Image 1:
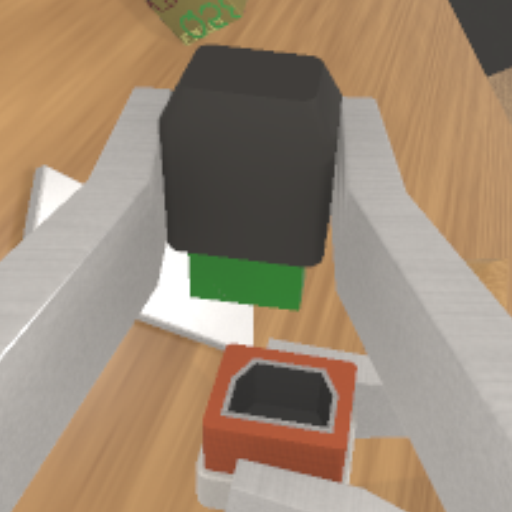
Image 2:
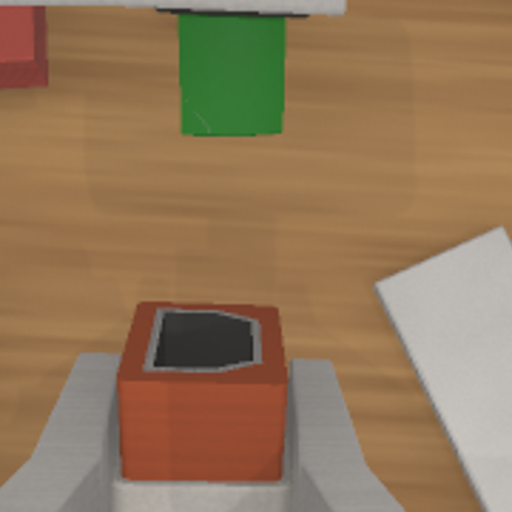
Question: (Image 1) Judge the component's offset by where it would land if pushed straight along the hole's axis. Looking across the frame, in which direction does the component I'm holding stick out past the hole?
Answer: To the left.
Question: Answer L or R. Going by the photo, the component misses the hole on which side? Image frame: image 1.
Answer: L
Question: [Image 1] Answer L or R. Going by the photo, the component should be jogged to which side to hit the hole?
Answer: R
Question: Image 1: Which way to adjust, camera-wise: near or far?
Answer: Near.
